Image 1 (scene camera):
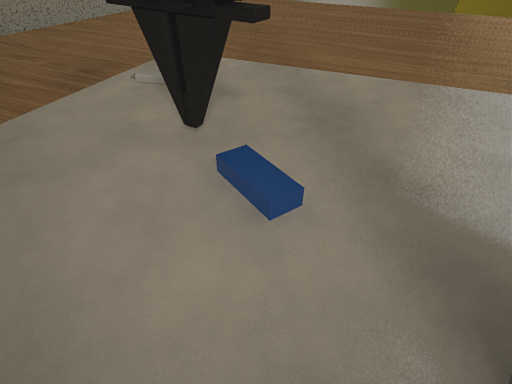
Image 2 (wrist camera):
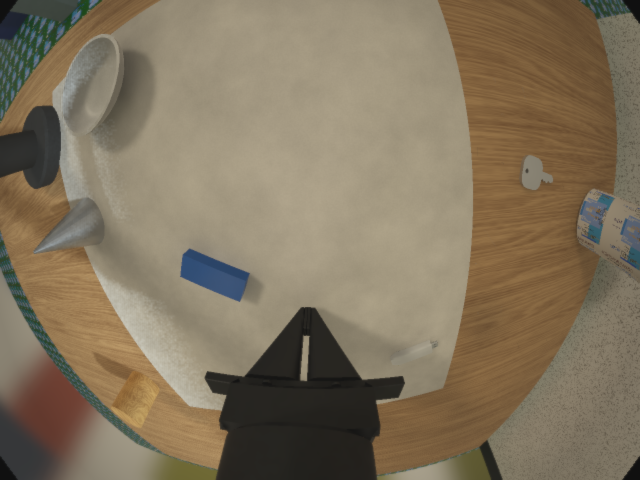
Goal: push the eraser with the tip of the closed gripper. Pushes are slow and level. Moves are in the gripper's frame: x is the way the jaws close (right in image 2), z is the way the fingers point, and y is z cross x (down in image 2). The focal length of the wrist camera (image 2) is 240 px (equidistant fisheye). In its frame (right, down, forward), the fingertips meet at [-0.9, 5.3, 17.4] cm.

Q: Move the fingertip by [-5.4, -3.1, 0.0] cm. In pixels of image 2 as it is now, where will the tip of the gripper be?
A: [231, 273]

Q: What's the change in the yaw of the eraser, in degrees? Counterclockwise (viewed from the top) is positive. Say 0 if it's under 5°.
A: 15
